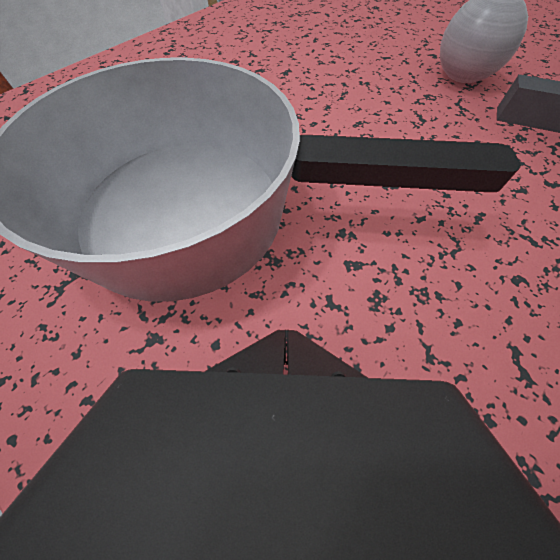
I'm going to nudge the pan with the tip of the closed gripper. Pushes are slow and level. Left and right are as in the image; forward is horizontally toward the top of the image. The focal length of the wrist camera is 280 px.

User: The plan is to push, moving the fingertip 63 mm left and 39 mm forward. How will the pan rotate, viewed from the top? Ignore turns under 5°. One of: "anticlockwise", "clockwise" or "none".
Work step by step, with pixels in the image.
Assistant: The push goes from (286, 333) to (177, 269).
In the image, it goes mostly left.
The center of mass is at (180, 188). Projected to the push's height, it's at (183, 195).
The push's line passes below the center of mass.
Pushing left, below the center of mass, turns it clockwise.
Answer: clockwise

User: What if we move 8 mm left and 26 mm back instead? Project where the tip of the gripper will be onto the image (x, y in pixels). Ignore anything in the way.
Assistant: (270, 387)

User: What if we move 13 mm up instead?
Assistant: (287, 325)
